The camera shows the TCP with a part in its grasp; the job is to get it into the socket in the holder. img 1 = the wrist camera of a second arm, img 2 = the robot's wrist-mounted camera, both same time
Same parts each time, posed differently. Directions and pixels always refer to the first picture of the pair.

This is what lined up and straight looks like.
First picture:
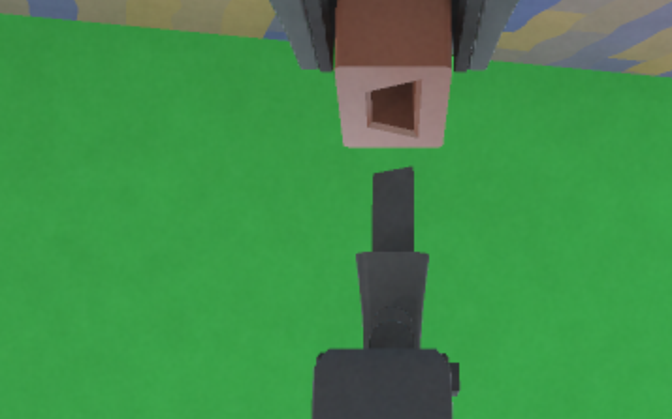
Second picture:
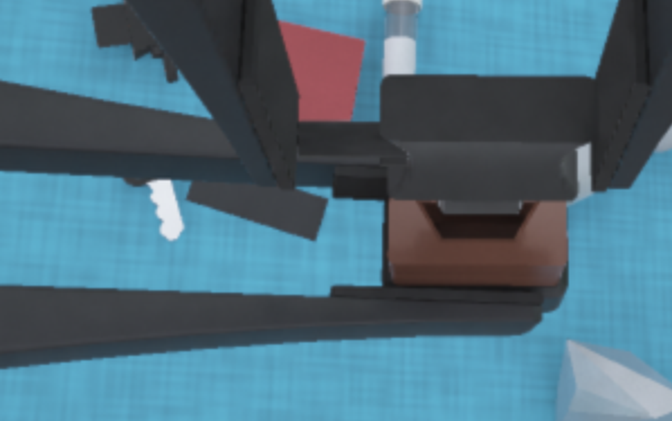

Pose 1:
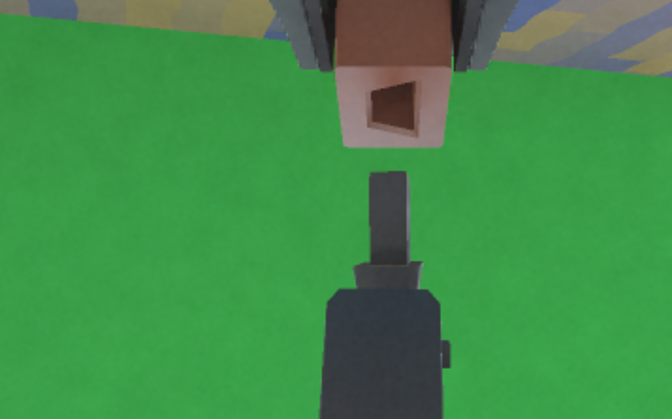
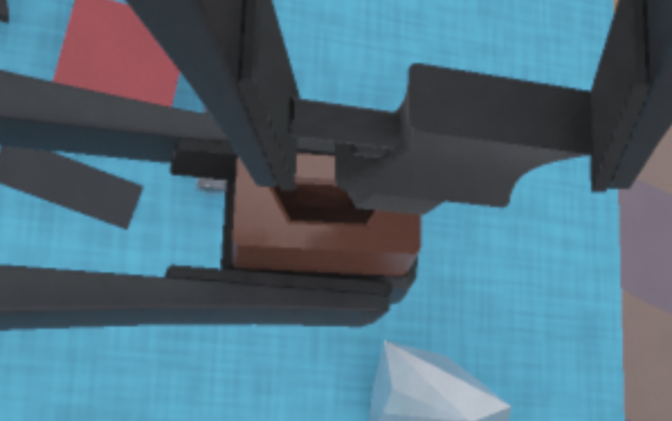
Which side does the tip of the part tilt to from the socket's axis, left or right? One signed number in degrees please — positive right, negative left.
-1

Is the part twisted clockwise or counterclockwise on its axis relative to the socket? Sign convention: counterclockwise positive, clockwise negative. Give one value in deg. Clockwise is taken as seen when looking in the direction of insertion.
3

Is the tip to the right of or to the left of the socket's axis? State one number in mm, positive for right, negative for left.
-0.3

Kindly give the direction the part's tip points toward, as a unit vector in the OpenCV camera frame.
[-0.01, -0.99, 0.15]

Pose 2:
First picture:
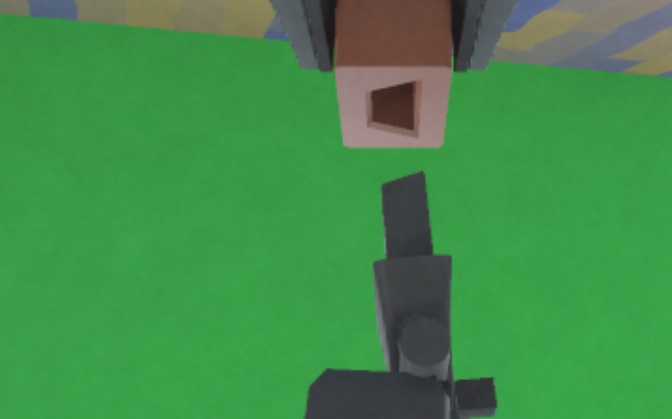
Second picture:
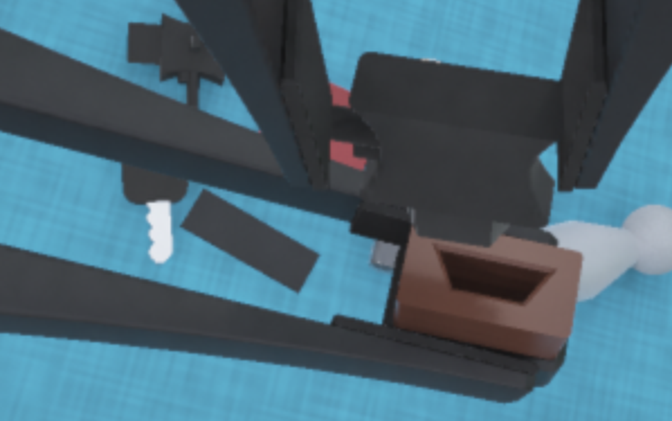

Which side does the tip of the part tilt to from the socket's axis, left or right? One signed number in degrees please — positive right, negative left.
-5

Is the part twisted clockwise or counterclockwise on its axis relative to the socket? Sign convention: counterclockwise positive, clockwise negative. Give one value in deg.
0

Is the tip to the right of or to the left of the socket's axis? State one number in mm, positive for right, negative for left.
1.1

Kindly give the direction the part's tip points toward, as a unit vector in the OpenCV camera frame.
[-0.08, -0.86, 0.50]

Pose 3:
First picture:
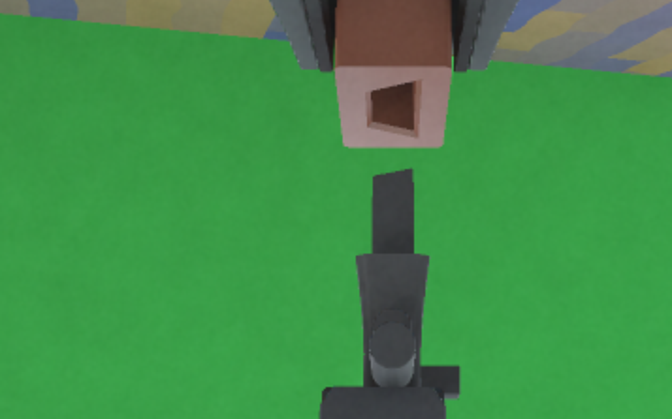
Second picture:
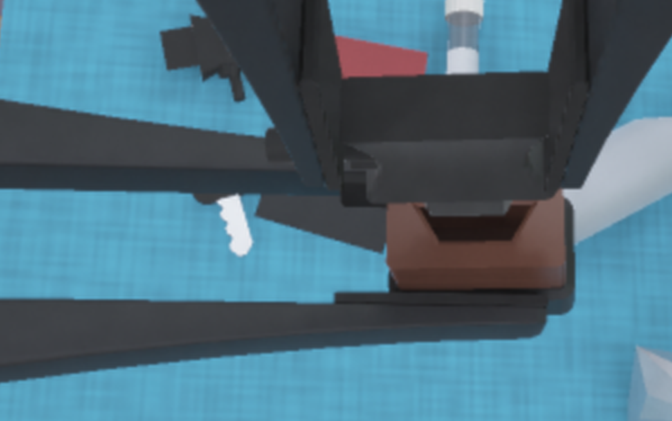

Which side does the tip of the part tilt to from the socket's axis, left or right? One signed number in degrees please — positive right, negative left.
0

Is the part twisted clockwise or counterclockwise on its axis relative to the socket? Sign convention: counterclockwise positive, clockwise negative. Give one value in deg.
0

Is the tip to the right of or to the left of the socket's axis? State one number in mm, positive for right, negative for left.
0.0

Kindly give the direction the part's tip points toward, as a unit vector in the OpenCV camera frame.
[0.00, -0.91, 0.42]

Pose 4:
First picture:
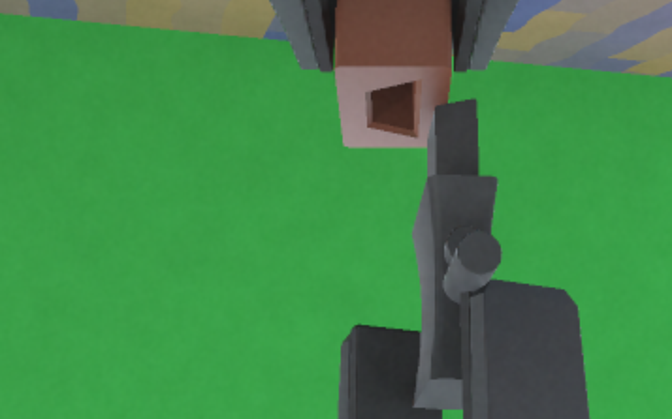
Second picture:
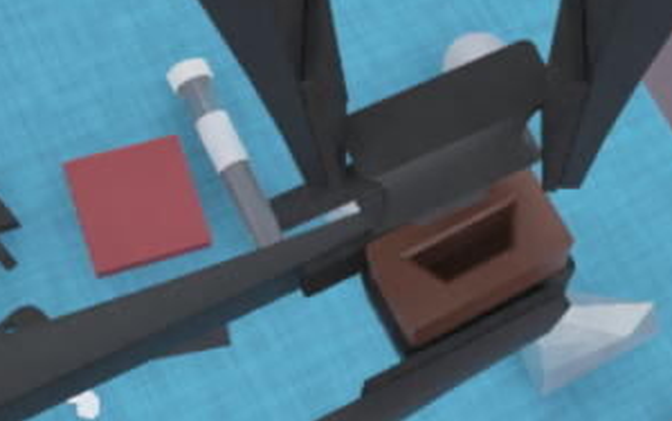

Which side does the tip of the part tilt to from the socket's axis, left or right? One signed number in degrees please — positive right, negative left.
0

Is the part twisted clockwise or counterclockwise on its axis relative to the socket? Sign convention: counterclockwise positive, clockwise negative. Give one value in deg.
-3

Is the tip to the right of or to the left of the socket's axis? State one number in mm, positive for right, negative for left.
6.6

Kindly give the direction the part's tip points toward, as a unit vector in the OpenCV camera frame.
[0.00, -0.91, 0.42]
